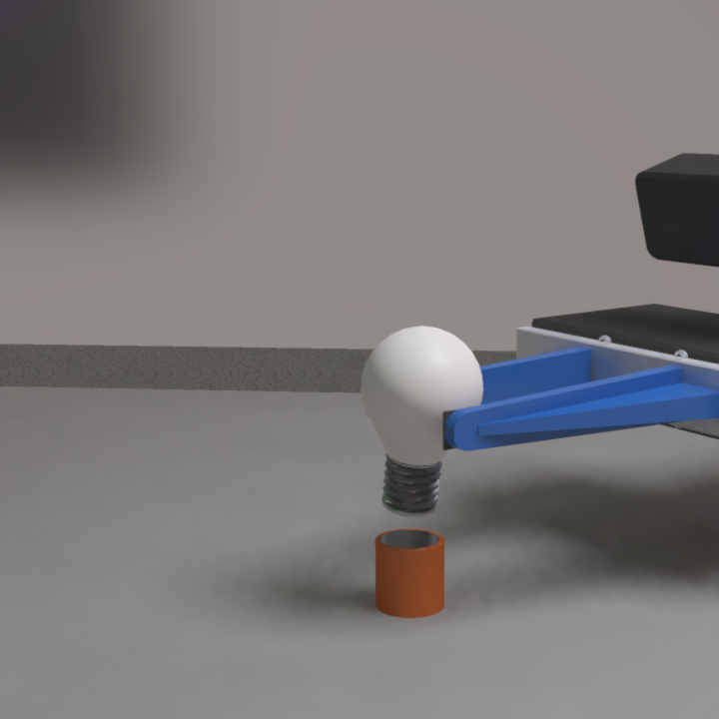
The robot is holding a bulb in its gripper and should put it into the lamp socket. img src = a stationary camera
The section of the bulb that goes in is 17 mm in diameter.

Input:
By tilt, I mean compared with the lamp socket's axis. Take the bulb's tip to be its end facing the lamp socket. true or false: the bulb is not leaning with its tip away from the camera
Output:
false

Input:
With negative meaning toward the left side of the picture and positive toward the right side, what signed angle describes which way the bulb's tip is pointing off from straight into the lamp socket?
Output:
-6°

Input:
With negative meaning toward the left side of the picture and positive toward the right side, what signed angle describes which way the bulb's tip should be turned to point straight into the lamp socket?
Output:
+6°

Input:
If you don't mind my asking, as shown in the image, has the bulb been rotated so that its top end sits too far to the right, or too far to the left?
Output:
Its top end sits 6° too far to the right.

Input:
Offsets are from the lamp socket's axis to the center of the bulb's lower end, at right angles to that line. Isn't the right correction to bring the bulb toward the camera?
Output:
No

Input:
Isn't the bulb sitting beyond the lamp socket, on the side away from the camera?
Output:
No

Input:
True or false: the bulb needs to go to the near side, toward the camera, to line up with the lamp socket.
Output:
False
